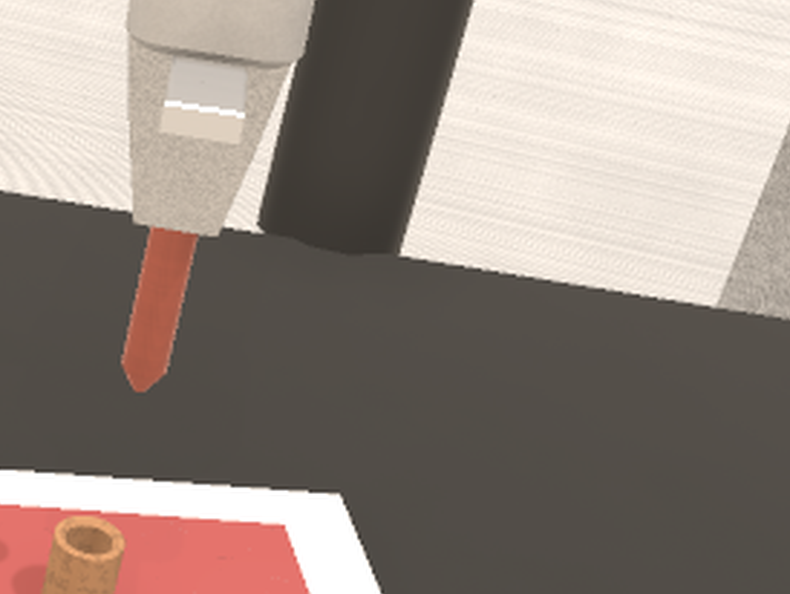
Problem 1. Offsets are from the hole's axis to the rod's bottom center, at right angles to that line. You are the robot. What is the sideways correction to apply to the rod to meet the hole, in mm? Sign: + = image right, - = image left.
-3.3 mm
